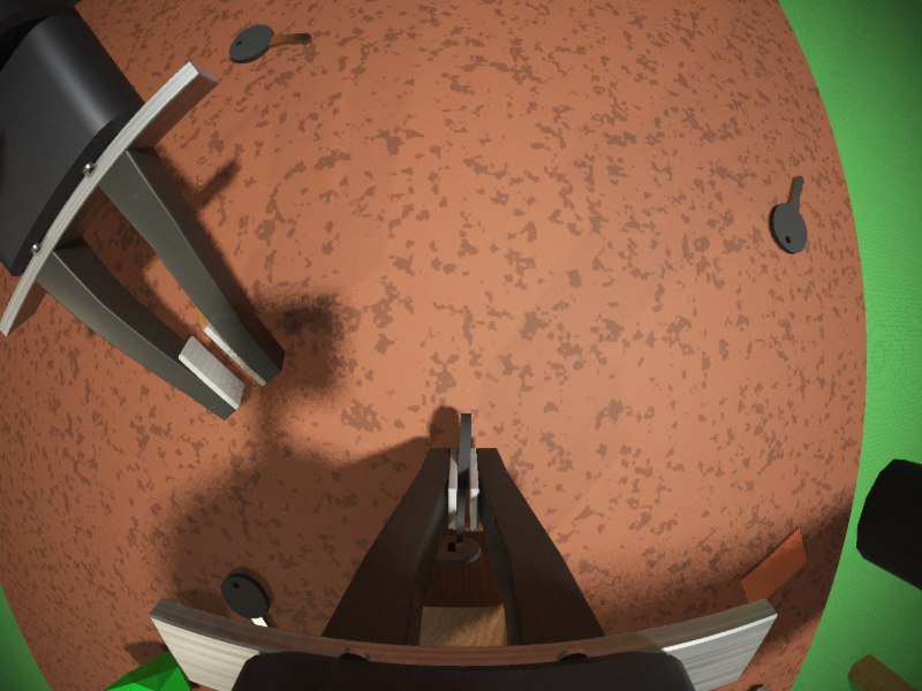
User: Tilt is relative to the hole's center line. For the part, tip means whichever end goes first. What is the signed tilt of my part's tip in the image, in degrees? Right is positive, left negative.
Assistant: -3°
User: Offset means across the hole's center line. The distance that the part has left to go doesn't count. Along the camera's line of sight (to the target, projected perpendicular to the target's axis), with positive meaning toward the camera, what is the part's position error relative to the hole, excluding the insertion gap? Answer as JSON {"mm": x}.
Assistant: {"mm": 2.6}
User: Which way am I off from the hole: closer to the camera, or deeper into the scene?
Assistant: Closer to the camera.
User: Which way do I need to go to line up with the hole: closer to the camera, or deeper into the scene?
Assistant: Deeper into the scene.
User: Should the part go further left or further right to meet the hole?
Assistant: left
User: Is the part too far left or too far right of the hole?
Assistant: right
